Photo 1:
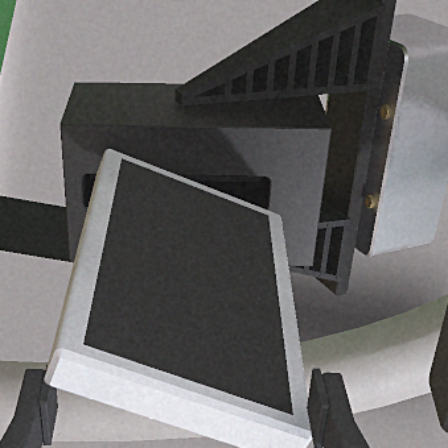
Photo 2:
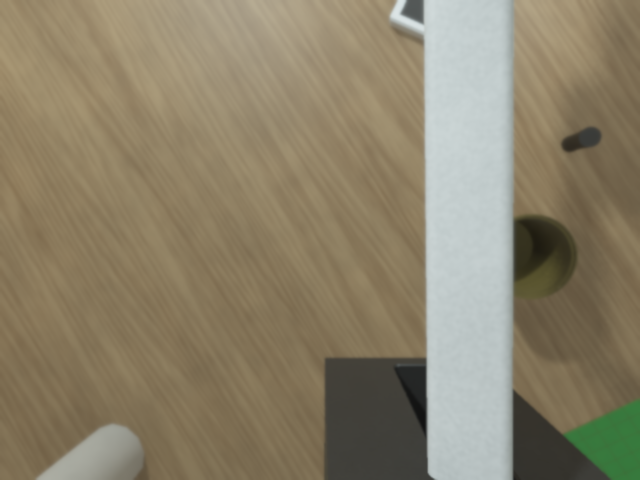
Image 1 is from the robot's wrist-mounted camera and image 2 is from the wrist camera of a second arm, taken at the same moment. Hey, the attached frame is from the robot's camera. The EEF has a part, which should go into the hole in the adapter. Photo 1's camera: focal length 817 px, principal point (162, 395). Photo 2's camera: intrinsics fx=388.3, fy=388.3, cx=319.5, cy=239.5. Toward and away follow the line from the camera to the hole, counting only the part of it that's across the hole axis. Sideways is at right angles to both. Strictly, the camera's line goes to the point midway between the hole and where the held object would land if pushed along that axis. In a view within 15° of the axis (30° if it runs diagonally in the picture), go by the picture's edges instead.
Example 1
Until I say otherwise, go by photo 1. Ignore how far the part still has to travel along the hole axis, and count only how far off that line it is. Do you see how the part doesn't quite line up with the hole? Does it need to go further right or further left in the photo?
It needs to go further left.
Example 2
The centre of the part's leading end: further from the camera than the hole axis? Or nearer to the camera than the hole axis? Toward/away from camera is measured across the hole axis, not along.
nearer
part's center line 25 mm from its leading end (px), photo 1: (188, 232)
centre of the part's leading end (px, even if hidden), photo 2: (468, 397)
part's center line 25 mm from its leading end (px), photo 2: (468, 276)
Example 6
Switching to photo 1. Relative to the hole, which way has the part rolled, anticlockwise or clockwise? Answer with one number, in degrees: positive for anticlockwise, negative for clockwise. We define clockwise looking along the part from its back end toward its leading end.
-21.0
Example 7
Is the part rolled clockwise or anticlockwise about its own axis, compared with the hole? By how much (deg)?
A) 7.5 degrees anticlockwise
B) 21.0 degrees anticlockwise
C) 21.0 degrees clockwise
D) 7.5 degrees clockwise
C
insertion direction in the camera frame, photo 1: [0.02, -0.61, 0.79]
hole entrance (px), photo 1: (175, 193)
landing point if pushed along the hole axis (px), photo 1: (190, 185)
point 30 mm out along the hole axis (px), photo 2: (450, 284)
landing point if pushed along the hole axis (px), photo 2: (467, 432)
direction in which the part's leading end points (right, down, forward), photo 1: [0.04, -0.63, 0.78]
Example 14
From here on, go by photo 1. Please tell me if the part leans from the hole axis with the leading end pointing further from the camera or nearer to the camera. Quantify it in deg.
1.3 degrees nearer
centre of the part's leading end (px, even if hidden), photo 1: (190, 195)
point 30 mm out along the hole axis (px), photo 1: (174, 234)
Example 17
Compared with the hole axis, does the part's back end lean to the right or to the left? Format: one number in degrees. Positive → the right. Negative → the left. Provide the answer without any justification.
-1.3
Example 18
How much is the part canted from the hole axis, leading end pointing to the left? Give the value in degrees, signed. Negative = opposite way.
-1.3
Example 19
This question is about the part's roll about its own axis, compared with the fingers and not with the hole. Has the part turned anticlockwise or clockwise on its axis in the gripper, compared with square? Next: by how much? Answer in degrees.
20.9 degrees clockwise
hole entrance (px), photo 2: (447, 420)
